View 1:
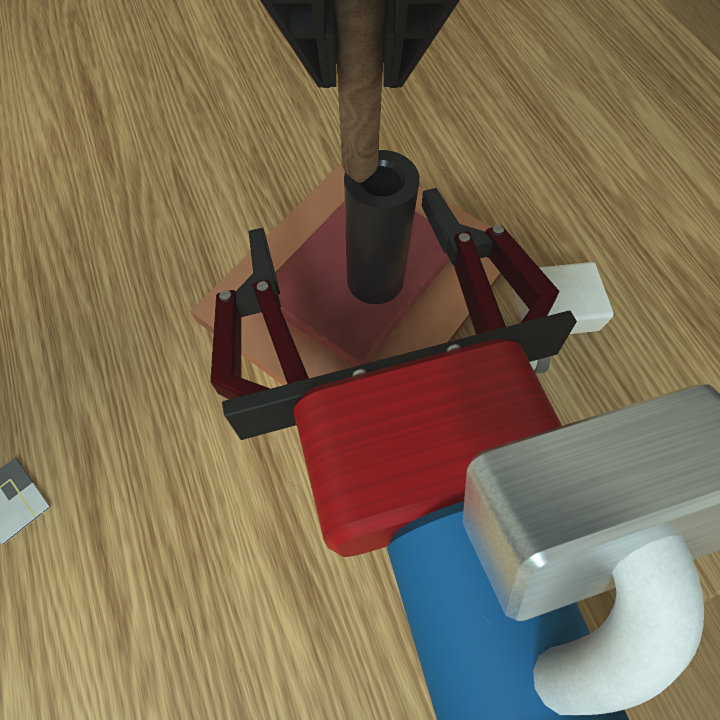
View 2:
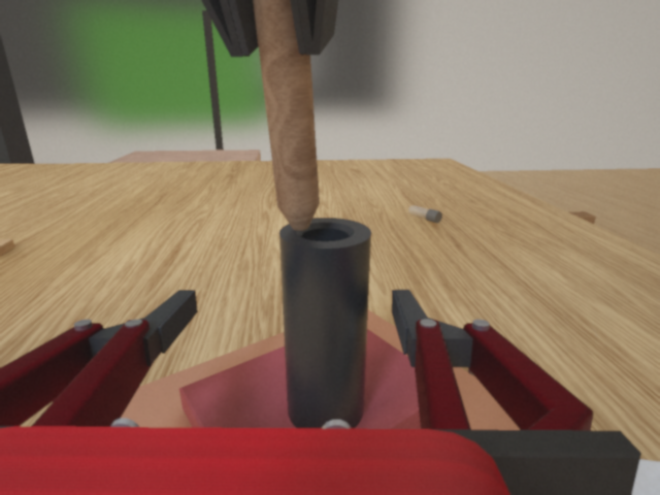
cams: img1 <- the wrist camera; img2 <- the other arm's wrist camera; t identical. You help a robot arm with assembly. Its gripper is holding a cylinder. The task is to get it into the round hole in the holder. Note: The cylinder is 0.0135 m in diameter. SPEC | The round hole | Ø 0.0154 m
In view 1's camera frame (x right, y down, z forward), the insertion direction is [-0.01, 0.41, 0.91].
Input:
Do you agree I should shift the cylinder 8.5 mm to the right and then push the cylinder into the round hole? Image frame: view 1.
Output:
No. Tilt the cylinder's top 8° further from the camera, pivoting on its tip. Then make that move, and push it straight in.
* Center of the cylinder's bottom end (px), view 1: (360,176)
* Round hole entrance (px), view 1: (381,178)
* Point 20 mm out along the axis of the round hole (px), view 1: (384,136)
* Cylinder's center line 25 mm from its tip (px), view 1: (360,130)
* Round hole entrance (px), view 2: (325,231)
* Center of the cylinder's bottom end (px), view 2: (300,226)
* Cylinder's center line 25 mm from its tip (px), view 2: (293,151)
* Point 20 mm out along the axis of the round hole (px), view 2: (325,168)
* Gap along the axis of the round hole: 0.5 mm
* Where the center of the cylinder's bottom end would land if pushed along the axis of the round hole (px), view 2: (300,228)
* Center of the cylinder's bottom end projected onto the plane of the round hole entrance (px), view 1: (359,177)
